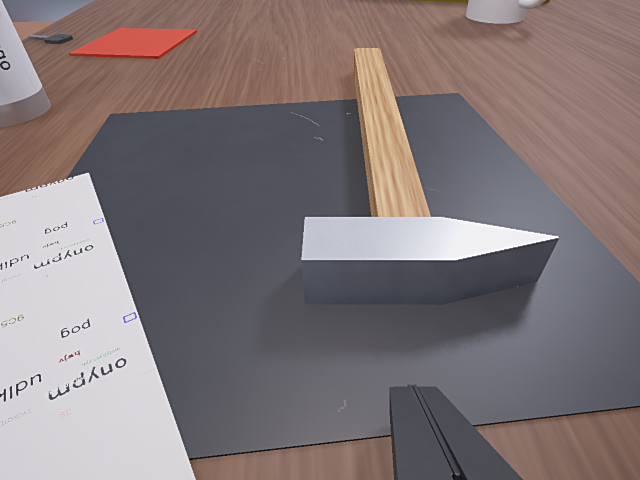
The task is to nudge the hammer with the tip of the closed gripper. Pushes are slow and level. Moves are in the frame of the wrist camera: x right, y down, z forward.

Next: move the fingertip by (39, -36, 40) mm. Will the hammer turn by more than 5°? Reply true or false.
true

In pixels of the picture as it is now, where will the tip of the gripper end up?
(485, 269)

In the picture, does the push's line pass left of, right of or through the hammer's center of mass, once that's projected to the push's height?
Right of it

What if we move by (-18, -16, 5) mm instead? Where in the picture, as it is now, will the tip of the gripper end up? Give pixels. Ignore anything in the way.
(351, 339)

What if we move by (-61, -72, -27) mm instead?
(184, 141)

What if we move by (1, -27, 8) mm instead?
(408, 305)
